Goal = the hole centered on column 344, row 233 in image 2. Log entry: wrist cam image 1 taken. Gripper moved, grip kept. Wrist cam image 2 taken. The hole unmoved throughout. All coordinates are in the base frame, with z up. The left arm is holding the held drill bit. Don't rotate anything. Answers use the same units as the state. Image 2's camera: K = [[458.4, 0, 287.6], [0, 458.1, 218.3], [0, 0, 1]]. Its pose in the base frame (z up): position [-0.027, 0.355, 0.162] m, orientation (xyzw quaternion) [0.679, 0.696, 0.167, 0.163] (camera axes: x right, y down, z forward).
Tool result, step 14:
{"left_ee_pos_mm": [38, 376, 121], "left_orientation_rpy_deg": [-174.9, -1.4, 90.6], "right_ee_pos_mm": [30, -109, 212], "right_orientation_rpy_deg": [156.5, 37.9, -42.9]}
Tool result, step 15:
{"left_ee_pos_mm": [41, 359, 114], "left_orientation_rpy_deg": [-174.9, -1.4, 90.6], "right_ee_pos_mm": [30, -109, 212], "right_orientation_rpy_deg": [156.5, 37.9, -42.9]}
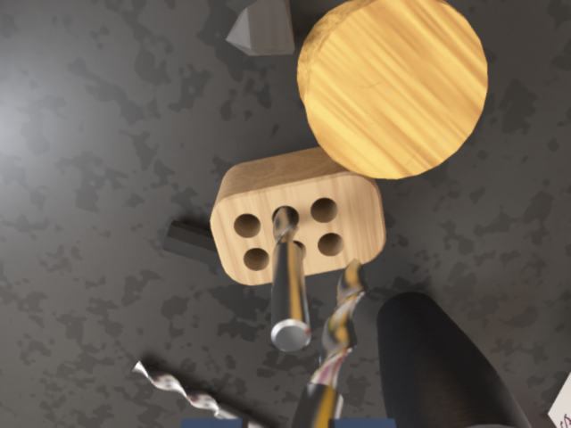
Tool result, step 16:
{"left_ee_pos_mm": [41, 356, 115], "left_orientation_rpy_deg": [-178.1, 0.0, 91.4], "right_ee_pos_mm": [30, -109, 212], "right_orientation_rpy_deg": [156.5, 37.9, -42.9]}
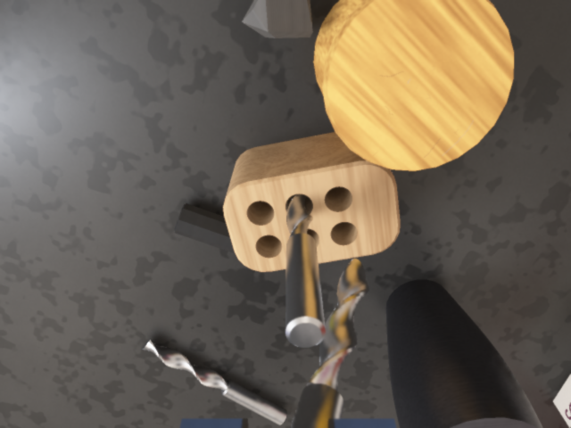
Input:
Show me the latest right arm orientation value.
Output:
[156.5, 37.9, -42.9]
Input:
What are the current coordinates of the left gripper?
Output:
[41, 356, 115]
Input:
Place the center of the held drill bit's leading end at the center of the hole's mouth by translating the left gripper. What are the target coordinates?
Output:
[44, 355, 89]
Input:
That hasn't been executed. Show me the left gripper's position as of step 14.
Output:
[38, 376, 121]
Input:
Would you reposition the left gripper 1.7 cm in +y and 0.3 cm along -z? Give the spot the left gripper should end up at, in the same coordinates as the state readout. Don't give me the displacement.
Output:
[41, 373, 112]
